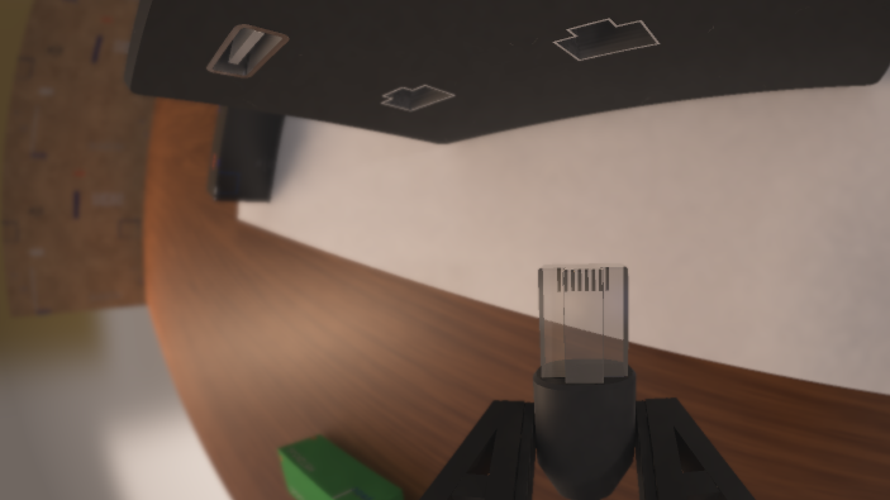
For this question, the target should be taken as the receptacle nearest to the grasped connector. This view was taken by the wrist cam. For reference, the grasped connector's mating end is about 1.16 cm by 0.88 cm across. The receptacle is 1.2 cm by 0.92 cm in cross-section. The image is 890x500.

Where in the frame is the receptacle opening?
[607, 41]
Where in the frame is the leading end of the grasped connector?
[582, 265]
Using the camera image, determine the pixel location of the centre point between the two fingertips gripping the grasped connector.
[585, 411]
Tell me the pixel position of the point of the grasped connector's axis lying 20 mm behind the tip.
[584, 403]
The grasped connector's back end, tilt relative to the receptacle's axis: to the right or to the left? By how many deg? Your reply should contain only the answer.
1° left
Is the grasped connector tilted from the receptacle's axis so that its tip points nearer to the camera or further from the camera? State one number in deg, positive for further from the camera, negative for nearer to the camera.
-1
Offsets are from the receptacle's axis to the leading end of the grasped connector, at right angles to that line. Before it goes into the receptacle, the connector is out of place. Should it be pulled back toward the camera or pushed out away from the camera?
Pulled back
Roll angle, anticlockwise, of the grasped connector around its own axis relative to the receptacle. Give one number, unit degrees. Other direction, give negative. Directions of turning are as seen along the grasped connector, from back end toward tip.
-27
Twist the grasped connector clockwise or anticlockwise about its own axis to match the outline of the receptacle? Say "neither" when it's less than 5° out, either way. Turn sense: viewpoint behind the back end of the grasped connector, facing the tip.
Anticlockwise
